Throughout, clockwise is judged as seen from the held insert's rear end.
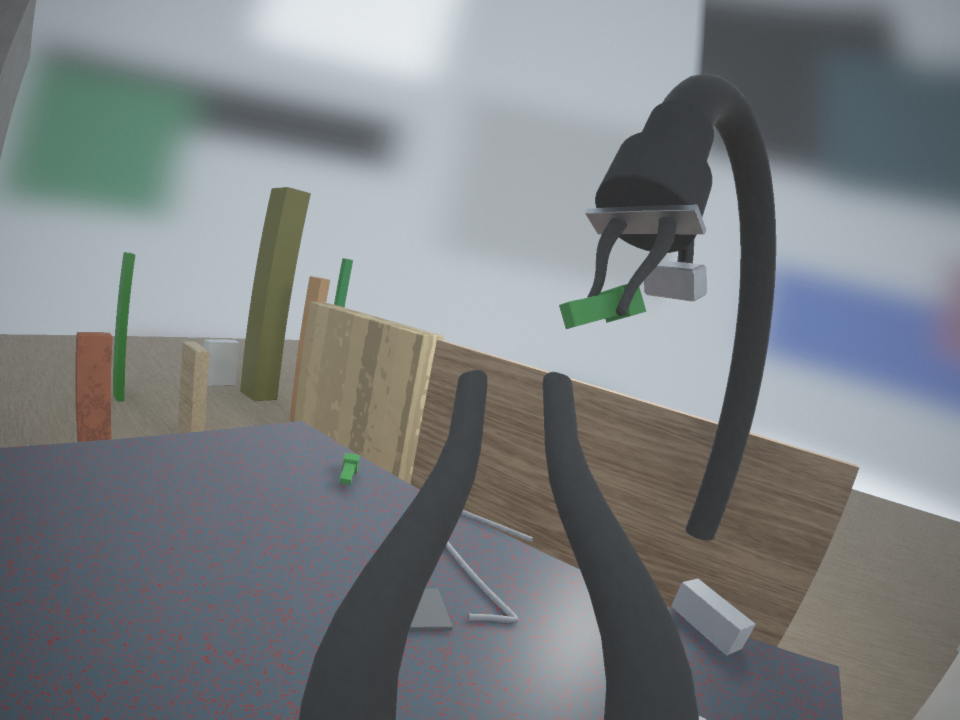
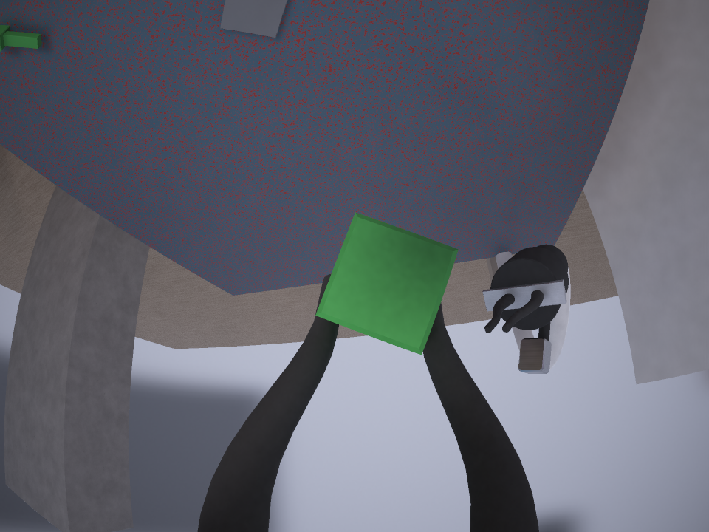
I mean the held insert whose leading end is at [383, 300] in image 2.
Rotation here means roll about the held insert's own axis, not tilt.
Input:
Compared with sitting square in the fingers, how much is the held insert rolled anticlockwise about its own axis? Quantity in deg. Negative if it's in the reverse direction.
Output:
-19
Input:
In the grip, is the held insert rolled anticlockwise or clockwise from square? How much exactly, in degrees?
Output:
19 degrees clockwise
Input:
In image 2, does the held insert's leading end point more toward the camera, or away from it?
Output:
Away
